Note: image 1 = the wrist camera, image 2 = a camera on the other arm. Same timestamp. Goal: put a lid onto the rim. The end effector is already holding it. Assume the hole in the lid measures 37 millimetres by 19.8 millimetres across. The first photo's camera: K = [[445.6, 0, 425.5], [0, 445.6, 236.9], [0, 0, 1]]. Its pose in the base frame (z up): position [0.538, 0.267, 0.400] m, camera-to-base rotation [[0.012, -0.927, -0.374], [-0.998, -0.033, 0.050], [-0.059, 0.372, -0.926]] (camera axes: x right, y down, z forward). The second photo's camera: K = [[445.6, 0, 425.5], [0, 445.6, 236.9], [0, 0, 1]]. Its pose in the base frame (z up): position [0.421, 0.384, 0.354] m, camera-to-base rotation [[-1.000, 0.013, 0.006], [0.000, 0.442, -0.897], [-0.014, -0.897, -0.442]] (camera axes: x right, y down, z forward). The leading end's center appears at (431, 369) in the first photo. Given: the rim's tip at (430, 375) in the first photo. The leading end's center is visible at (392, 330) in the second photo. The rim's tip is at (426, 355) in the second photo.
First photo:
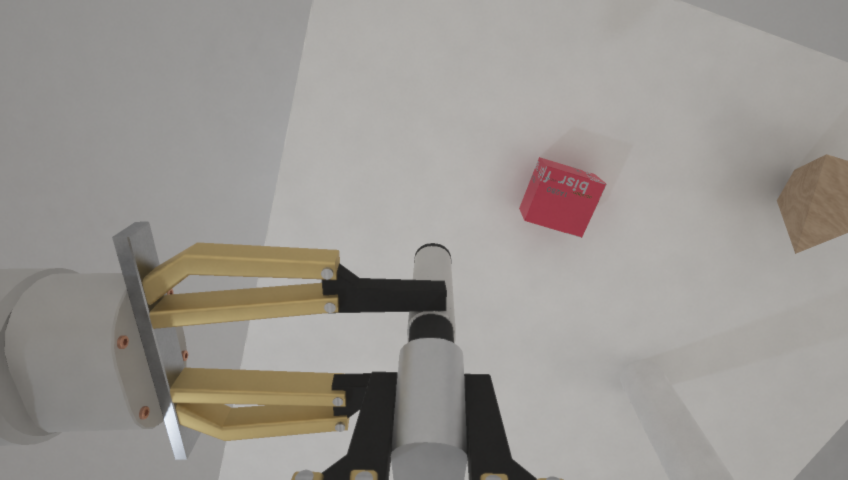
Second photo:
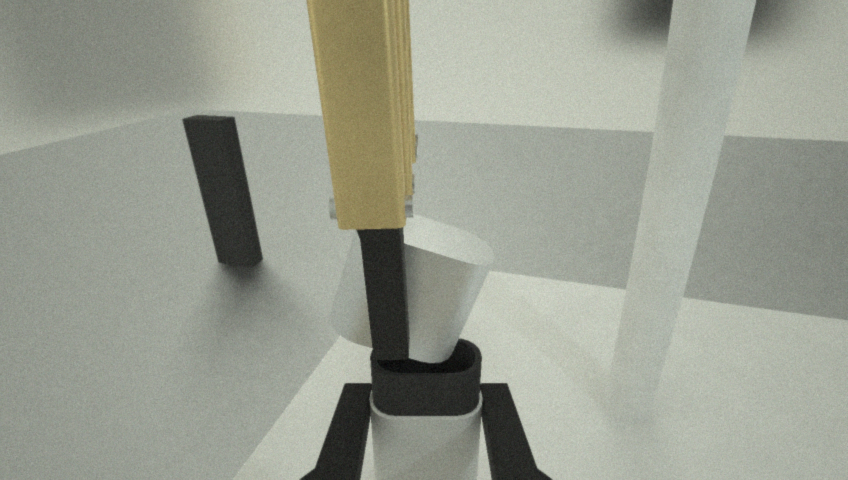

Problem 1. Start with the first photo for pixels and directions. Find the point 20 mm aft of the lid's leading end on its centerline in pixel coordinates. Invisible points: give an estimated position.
(429, 423)

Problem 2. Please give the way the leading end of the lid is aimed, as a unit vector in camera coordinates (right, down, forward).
[0.03, -0.66, 0.75]

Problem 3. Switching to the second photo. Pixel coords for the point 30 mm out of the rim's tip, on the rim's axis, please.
(426, 273)

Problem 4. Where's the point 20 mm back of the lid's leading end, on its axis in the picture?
(412, 277)

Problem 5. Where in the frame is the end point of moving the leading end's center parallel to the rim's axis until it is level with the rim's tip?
(393, 355)

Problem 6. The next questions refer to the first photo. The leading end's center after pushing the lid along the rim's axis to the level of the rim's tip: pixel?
(431, 353)

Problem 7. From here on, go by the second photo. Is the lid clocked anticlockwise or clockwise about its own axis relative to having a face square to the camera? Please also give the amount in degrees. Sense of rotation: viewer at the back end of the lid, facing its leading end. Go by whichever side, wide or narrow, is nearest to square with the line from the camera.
8.5 deg anticlockwise

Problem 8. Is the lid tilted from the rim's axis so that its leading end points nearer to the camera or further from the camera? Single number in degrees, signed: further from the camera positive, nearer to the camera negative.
1.1

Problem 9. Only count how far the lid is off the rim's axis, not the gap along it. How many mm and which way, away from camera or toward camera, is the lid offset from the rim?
0.6 mm away from the camera.

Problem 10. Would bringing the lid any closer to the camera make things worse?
No

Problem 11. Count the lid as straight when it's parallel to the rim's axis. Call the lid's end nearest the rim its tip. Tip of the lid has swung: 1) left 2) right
1

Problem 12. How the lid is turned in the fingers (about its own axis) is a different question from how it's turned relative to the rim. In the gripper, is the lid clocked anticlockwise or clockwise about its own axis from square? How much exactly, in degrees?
0.0 deg
